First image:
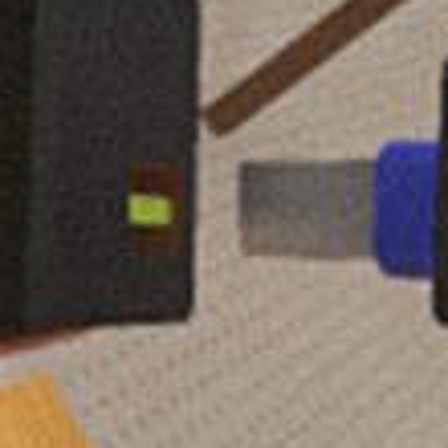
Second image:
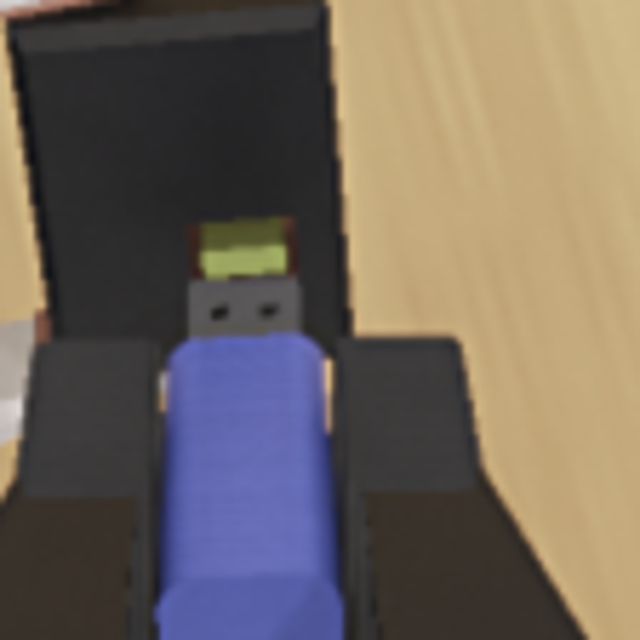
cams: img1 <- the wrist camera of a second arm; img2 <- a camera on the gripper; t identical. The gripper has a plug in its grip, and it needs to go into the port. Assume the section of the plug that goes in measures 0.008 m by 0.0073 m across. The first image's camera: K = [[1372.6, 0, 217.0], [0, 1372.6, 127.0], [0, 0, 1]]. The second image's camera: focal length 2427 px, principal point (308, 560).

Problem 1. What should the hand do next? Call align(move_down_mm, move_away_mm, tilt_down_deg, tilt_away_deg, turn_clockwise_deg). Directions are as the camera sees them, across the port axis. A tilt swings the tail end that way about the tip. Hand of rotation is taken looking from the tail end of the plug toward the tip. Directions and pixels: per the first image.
align(-0.1, -0.1, 0, 0, -2)
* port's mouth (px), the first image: (157, 210)
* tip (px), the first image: (258, 211)
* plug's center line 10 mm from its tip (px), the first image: (374, 212)
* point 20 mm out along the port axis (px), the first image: (380, 211)
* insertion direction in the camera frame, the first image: [-0.88, 0.03, 0.48]
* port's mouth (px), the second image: (244, 266)
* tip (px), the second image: (246, 321)
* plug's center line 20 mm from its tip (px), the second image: (249, 454)
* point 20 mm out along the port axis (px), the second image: (246, 387)
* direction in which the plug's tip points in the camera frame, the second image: [-0.03, -0.53, 0.85]
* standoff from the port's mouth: 9.5 mm
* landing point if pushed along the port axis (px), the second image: (245, 266)
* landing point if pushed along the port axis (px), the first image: (157, 211)
